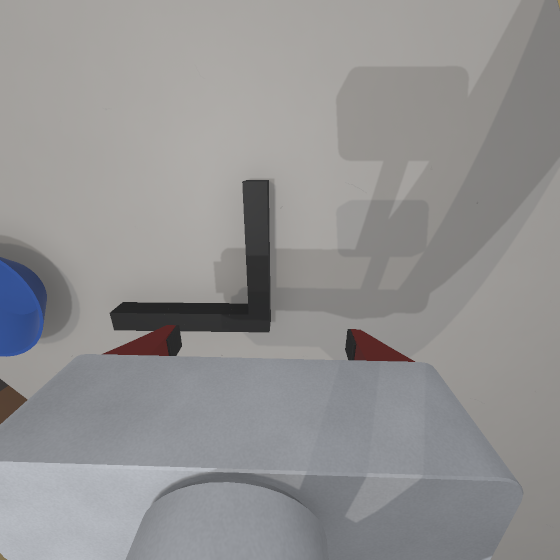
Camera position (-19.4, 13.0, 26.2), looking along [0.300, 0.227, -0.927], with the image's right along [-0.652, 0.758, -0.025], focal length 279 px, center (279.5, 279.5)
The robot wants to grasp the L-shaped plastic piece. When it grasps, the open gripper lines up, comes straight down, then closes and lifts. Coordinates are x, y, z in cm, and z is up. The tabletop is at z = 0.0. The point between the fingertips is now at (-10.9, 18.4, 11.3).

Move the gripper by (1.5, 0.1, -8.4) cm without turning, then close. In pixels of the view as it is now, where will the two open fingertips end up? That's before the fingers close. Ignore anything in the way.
(205, 295) and (318, 298)

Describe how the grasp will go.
The fingers miss it, and close on air.

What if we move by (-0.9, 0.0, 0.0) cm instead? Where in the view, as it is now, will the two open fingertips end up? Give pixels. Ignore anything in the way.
(189, 325) and (357, 329)

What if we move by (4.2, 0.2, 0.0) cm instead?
(149, 376) and (303, 380)

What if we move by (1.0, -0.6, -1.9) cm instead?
(175, 324) and (323, 327)

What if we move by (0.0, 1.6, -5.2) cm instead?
(220, 311) and (347, 314)
